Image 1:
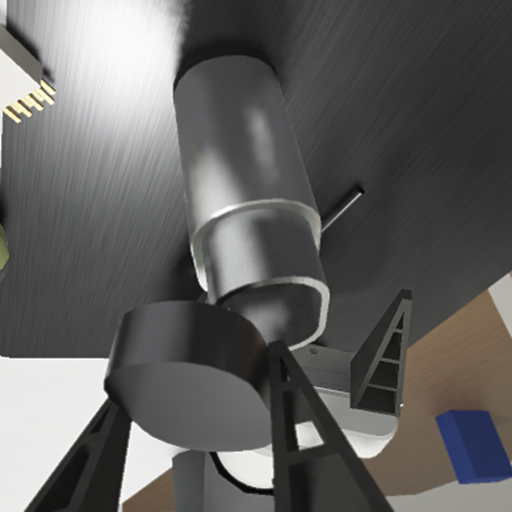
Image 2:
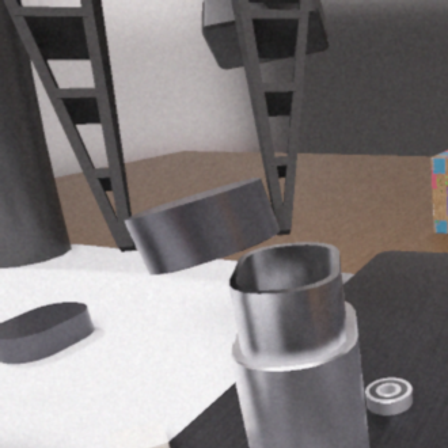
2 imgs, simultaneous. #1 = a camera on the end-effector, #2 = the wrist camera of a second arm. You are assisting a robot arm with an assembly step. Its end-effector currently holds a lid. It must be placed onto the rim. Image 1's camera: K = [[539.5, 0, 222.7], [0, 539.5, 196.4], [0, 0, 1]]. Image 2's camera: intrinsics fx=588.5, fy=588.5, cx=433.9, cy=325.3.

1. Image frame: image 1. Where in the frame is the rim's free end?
(270, 321)
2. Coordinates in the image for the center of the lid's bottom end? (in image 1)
(202, 355)
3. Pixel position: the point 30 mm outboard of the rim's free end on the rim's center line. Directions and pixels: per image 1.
(292, 429)
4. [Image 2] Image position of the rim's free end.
(287, 265)
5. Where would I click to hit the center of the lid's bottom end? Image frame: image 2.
(216, 247)
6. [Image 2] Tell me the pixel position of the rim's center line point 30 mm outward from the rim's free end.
(272, 169)
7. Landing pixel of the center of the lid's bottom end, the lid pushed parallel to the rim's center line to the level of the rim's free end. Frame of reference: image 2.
(220, 269)
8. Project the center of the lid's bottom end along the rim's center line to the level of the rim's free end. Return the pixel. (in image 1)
(199, 331)
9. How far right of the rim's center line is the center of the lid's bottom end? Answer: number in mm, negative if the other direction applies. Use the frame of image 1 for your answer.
-20.7
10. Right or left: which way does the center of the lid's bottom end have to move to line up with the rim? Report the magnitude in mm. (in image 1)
Right, 20.7 mm
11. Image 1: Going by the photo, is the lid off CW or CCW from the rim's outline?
It's off 13° CCW.
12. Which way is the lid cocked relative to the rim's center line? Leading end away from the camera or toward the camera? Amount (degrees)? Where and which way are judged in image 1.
Away, 6°
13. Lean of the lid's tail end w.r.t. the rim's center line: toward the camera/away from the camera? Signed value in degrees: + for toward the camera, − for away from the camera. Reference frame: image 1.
6
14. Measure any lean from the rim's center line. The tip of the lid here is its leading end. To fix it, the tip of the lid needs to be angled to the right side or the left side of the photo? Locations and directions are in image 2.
It needs to be angled to the left side.
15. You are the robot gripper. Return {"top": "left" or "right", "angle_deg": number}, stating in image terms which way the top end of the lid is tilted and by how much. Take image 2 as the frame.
{"top": "left", "angle_deg": 11}
